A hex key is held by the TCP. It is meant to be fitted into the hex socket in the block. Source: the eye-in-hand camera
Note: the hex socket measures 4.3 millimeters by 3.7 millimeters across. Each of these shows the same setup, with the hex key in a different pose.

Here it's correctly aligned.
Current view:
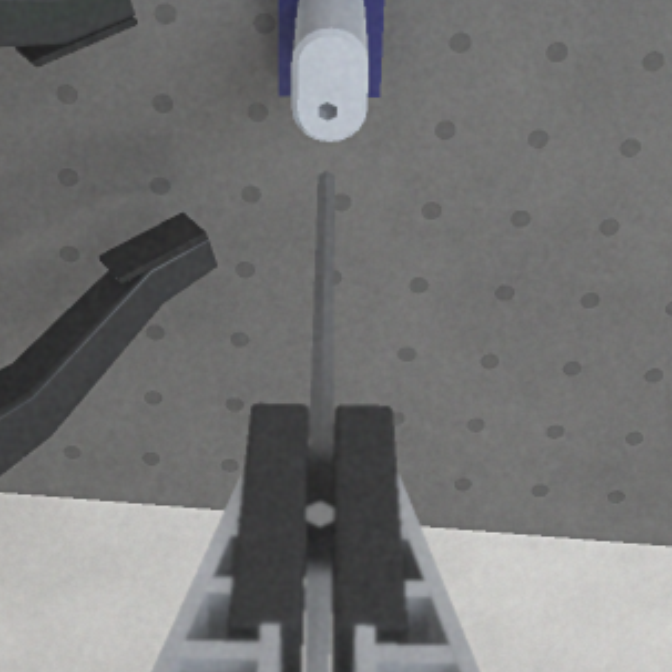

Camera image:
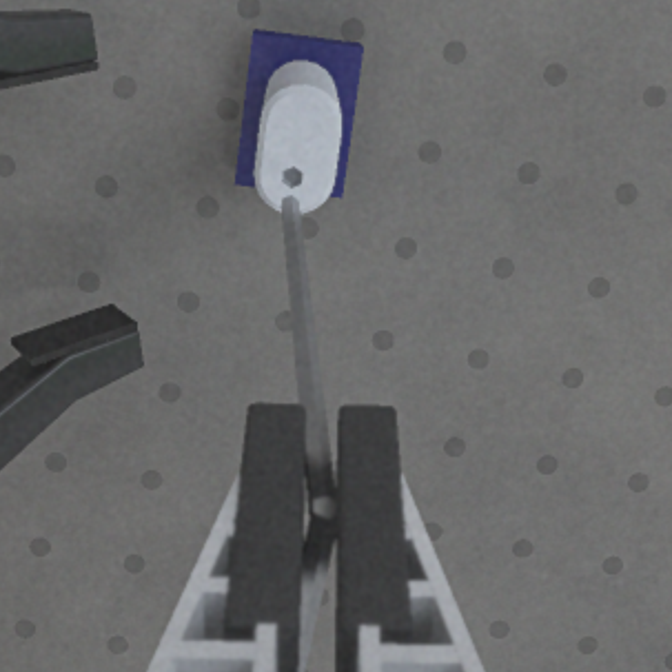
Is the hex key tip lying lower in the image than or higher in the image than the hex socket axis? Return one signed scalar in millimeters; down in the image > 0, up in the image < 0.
2.6
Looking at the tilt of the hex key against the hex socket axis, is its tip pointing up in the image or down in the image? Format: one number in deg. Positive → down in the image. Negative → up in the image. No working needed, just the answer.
-10
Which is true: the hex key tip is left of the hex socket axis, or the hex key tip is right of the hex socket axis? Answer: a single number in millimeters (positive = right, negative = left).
-0.5
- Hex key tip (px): (289, 202)
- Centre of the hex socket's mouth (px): (292, 177)
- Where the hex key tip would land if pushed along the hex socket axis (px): (290, 191)

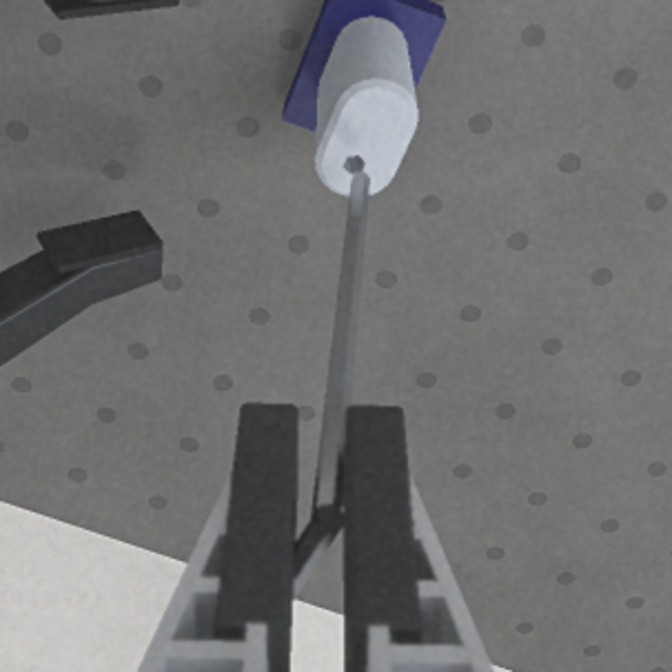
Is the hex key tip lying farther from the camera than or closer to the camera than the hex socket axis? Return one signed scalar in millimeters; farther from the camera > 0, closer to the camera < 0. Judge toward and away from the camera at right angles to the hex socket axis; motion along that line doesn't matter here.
-1.0
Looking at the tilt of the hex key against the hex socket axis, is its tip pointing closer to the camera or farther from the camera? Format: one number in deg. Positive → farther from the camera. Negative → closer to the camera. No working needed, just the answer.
0
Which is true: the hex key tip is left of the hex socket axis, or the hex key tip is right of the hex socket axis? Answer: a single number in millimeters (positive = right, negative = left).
1.1
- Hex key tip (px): (360, 178)
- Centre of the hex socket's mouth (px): (354, 164)
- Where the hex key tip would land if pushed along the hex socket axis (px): (360, 160)

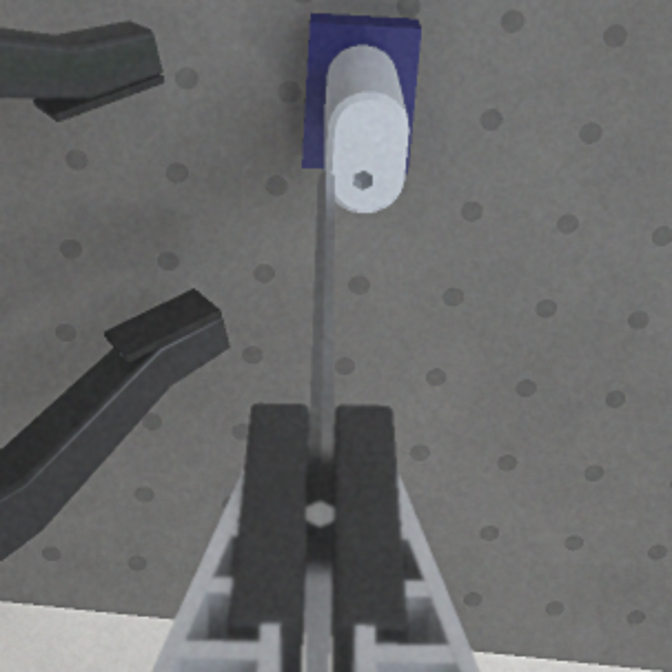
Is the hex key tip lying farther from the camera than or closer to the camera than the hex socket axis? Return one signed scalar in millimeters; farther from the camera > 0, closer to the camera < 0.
-6.2
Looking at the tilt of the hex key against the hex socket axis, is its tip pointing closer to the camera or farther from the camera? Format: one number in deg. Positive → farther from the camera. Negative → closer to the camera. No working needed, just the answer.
-6
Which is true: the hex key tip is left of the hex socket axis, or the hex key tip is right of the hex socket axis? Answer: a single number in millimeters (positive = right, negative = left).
-6.8
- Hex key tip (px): (326, 178)
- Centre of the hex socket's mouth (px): (363, 180)
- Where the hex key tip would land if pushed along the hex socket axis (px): (325, 152)

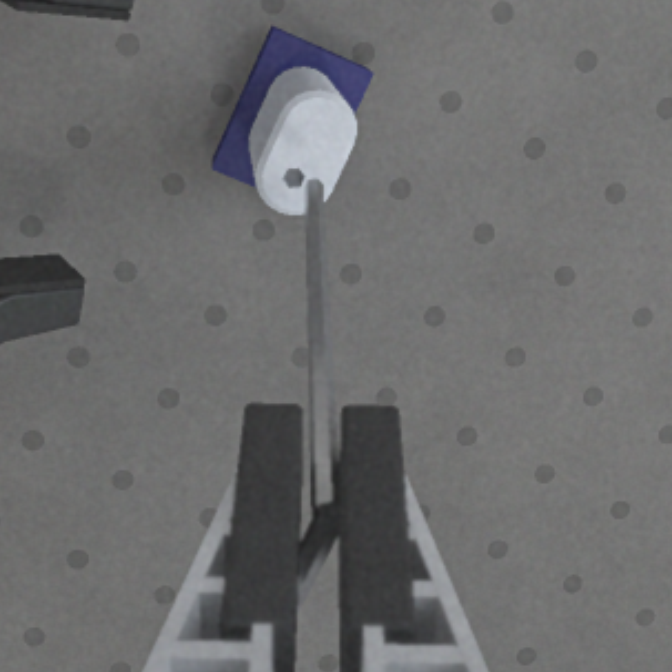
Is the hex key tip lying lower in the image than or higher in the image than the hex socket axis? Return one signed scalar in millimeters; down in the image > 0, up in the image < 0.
-1.2
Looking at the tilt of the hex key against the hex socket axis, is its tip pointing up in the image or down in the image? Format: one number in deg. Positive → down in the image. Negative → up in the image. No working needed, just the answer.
-14
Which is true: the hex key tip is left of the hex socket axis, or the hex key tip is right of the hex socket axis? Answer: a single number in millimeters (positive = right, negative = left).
2.7
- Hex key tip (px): (313, 185)
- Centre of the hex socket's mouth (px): (293, 178)
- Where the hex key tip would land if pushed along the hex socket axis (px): (308, 171)

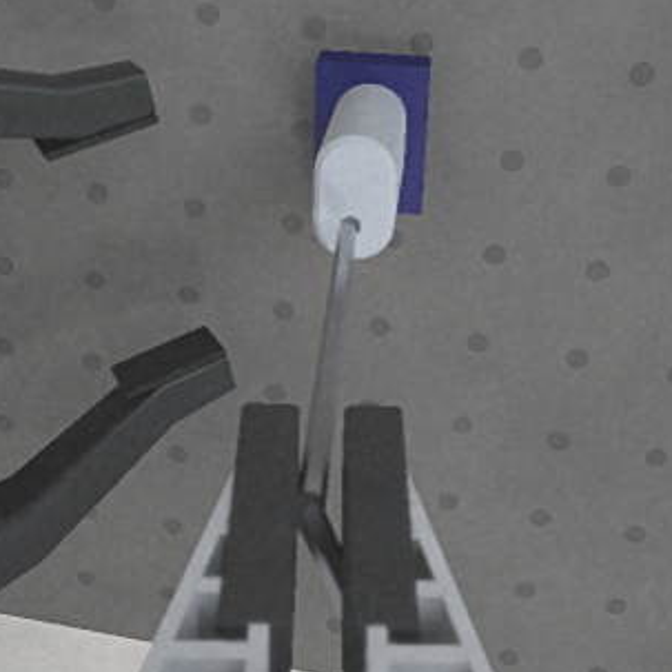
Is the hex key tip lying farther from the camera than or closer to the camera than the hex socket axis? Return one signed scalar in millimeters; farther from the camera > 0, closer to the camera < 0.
-1.2
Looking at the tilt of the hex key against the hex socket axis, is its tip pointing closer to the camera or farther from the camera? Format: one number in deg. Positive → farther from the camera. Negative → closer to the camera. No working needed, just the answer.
3
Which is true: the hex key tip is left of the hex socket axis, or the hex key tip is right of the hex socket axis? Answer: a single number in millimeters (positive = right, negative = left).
-0.3
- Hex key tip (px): (347, 230)
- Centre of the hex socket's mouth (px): (350, 225)
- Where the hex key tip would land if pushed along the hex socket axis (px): (350, 219)

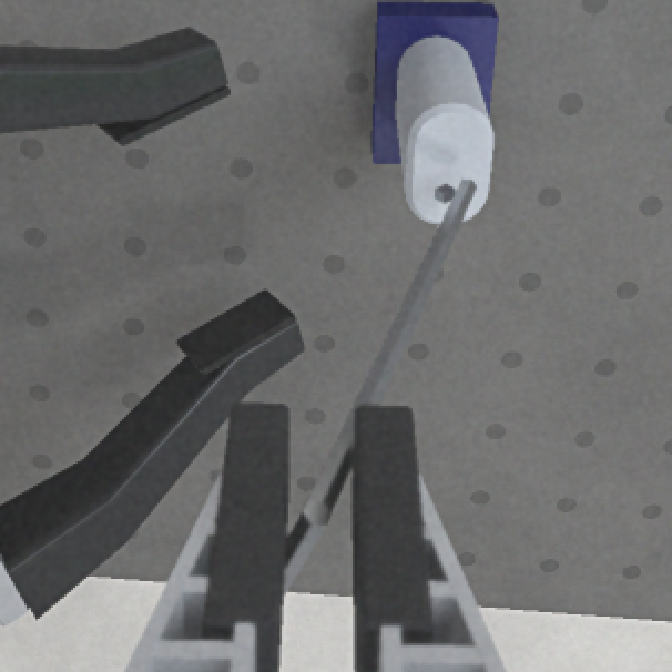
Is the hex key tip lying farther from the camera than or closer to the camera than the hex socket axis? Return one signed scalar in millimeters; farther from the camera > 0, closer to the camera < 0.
-3.8
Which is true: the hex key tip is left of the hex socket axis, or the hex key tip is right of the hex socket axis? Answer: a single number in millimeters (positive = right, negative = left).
4.2
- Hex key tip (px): (468, 186)
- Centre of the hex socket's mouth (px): (445, 193)
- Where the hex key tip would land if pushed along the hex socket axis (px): (464, 171)

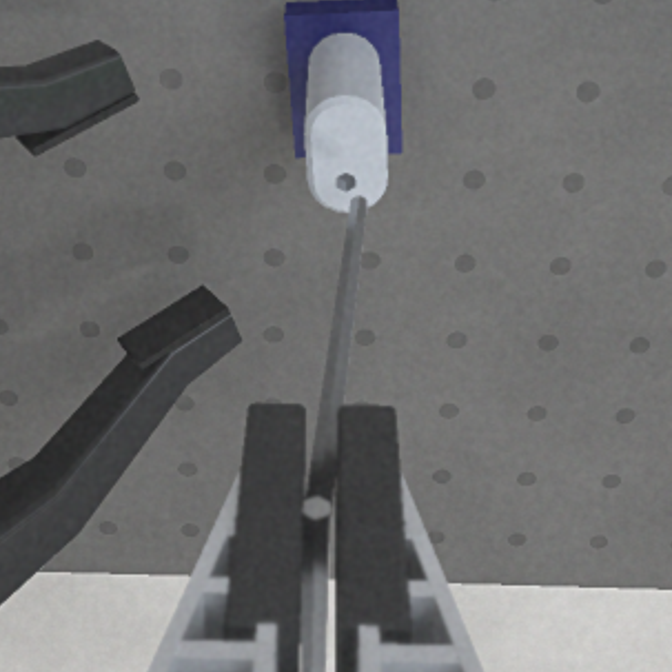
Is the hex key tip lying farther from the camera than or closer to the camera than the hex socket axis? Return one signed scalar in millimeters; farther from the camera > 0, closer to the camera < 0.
-1.5
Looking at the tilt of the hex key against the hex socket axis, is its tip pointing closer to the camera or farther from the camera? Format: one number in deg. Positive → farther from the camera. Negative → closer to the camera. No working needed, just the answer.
4
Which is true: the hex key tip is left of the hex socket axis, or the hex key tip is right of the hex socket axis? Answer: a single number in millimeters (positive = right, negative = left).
2.4
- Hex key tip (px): (359, 203)
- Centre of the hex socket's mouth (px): (345, 182)
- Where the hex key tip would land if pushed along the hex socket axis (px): (358, 174)
